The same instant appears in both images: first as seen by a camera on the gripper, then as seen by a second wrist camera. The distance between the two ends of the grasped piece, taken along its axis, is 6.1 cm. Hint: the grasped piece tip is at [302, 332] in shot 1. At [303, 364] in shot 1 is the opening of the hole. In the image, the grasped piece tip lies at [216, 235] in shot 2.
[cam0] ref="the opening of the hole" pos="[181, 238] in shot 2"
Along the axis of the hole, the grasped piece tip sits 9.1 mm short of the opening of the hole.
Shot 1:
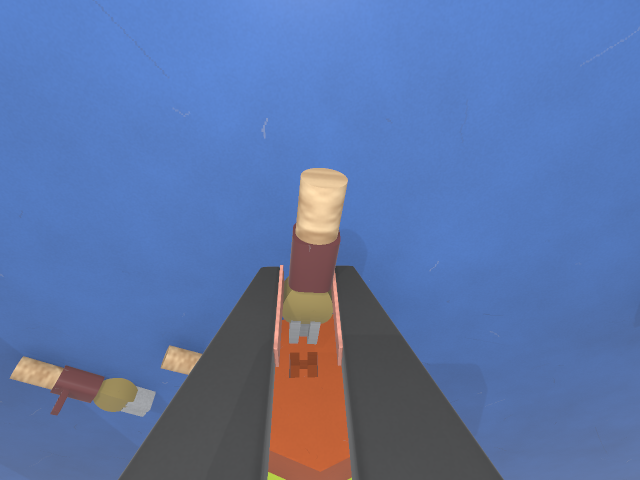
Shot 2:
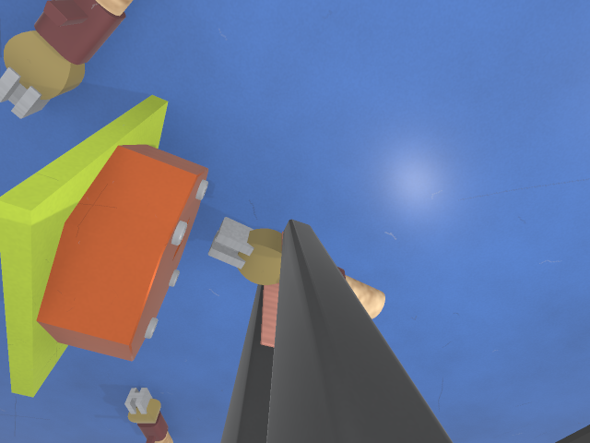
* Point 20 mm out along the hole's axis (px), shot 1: [302, 328]
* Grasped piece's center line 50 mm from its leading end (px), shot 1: [319, 215]
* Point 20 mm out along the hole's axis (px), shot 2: [246, 260]
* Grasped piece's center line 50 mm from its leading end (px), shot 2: [349, 293]
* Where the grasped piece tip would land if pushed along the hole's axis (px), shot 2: [187, 225]
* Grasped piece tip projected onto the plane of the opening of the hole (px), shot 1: [303, 348]
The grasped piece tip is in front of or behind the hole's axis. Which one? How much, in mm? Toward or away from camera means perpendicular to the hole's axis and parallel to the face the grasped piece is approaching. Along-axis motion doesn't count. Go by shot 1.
Behind, 7 mm
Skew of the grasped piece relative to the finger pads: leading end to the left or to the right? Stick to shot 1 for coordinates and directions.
Left
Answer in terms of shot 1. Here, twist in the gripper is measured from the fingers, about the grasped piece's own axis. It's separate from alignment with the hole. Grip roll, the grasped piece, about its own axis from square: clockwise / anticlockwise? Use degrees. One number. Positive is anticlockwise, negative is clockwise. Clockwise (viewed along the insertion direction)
0
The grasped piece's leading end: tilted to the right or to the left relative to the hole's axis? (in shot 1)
Left
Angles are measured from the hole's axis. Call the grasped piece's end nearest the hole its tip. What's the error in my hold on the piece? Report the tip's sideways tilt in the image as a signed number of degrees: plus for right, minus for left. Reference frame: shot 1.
-6°
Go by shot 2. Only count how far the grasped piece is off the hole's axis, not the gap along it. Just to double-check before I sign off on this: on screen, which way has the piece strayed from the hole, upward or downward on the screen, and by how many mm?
Upward, 4 mm
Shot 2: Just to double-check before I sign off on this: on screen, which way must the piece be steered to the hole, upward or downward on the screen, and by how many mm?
Downward, 4 mm
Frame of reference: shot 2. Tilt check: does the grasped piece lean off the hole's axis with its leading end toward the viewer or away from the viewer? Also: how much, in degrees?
Toward, 4°
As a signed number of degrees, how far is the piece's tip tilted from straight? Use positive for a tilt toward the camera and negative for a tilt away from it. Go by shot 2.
+4°
